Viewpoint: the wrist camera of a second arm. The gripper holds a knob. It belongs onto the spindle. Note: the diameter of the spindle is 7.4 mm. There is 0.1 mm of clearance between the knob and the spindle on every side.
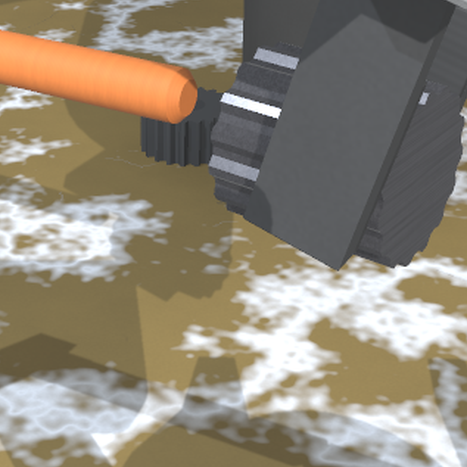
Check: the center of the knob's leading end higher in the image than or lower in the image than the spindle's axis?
lower

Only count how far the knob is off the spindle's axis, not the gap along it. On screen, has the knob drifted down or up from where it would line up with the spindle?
Down

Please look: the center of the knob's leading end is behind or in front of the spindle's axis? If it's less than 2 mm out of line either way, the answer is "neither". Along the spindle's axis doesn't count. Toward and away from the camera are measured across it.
in front

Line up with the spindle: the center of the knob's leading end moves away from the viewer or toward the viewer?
away

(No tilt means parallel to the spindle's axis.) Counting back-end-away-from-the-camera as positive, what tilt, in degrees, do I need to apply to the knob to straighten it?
5 degrees

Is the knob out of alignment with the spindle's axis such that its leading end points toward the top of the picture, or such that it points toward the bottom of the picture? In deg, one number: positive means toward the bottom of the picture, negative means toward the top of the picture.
-4

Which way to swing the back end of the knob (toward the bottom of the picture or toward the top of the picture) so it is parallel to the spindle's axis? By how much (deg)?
up, 4°
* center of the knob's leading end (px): x=258, y=127
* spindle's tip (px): x=188, y=97
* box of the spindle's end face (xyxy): [179, 79, 197, 116]
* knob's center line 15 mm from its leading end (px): x=366, y=160
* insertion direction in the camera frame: [-0.88, -0.21, 0.43]
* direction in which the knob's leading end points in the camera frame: [-0.82, -0.26, 0.51]
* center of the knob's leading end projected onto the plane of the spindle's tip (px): x=172, y=108
